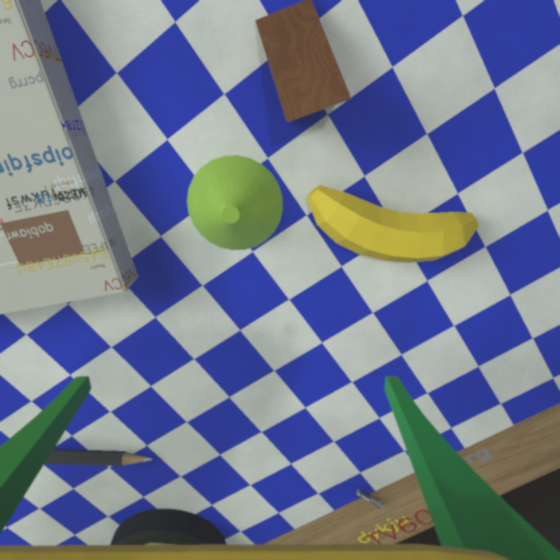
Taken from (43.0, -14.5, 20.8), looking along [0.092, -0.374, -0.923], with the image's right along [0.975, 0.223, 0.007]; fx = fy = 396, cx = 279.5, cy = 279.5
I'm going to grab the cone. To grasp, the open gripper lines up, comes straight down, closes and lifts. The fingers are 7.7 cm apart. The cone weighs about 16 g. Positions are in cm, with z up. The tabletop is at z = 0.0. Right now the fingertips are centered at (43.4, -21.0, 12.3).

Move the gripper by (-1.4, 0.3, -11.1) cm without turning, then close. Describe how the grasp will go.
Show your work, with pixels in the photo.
Open fingertips: (156, 237) and (306, 237)
Their height above the table: 1.2 cm
Way in: clear.
The fingers overlap it by 0.2 cm from their tips.
They only catch its edge, so the first finger pushes it aside.
Answer: A finger catches its edge, and pushes it aside.

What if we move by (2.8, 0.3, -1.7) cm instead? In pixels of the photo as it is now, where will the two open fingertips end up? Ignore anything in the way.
(207, 354) and (461, 354)

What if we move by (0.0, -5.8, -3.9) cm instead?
(125, 436) and (315, 436)

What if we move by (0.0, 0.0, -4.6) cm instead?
(144, 303) and (353, 304)

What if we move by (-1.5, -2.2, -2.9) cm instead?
(78, 373) and (301, 373)
